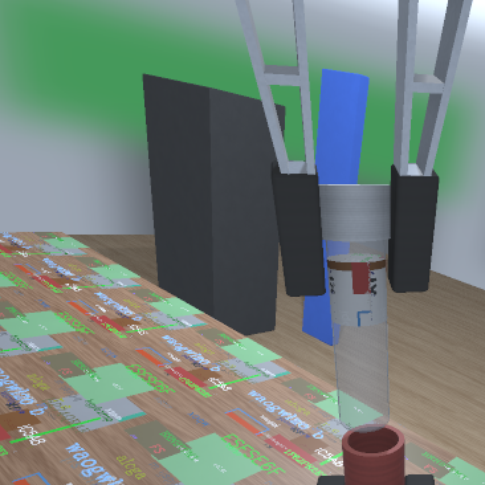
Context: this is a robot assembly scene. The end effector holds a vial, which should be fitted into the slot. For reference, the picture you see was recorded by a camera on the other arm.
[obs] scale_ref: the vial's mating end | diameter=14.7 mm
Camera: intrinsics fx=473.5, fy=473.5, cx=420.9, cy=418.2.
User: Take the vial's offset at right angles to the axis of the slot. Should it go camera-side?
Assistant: Yes.
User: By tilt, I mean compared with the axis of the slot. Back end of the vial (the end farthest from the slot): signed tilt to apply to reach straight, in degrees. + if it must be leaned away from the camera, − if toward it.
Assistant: -2°
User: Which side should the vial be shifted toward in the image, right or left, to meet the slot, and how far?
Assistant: Right, 2.3 mm
